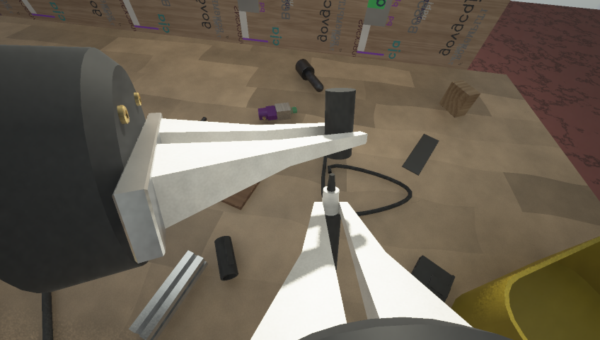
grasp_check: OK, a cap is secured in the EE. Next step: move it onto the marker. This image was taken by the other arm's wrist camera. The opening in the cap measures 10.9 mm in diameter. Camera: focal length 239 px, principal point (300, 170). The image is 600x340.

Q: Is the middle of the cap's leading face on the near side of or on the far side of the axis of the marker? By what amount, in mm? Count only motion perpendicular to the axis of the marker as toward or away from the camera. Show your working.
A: Leading end at (337, 154), marker at (332, 174)
Gap along the axis ≈ 12.9 mm
Pushed straight on, it lands at (336, 176)
Its miss has a component of 2.2 px to the near side
Scale that way ≈ 0.78 px/mm
Offset = 2.2 / 0.78 = 2.8 mm
Final answer: 2.8 mm to the near side

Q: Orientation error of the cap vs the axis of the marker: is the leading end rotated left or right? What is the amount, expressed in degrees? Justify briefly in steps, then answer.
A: Leading end at (337, 154)
30 mm back along its center line: (340, 94)
If it were straight, that would be at (341, 94)
The difference has a component of 1.6 px left
At about 2.16 px/mm, that's 1.6 / 2.16 = 0.7 mm
Its tail end leans asin(0.7 / 30) = 1° that way, so its leading end points right
Final answer: 1° right

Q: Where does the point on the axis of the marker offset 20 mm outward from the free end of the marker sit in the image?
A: (334, 139)

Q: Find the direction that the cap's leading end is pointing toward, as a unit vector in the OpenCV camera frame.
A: [0.03, 0.90, 0.44]
